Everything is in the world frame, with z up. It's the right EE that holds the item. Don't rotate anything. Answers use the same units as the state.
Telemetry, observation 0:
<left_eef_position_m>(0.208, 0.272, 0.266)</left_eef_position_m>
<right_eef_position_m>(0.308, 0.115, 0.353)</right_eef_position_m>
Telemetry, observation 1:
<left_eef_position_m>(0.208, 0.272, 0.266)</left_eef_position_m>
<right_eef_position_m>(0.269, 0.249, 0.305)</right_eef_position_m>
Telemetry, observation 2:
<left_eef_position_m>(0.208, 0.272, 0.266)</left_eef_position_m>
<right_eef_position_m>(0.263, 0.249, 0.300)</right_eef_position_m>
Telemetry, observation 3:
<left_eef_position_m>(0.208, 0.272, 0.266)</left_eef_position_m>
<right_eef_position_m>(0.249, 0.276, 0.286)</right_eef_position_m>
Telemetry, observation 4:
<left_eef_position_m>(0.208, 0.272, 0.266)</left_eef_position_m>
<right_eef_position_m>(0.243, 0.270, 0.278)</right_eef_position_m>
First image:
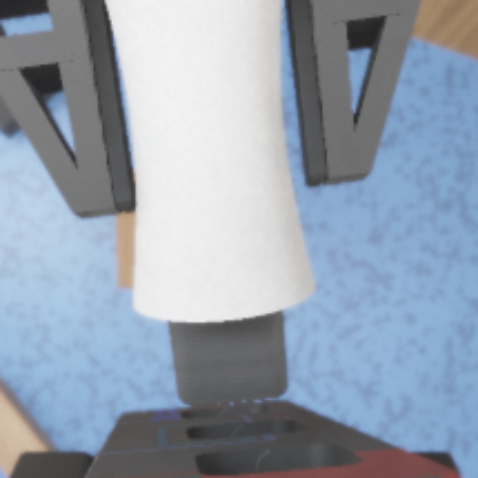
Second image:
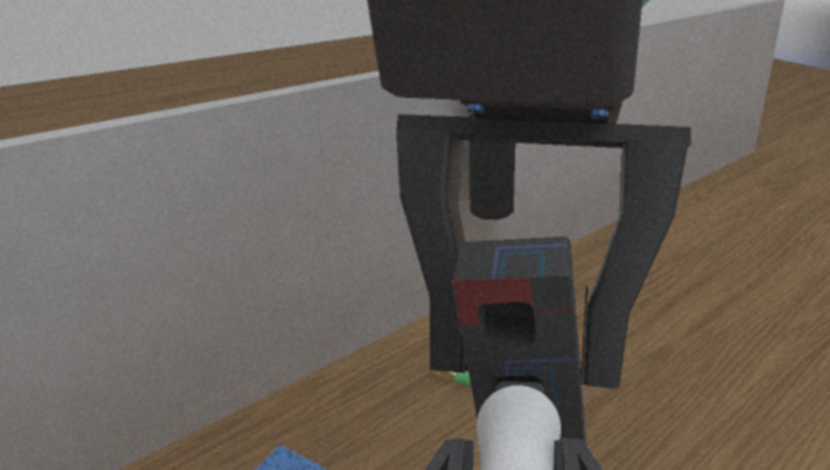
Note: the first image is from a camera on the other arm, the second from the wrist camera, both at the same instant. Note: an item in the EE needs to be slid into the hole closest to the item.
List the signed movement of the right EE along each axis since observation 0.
(-0.065, 0.155, -0.075)
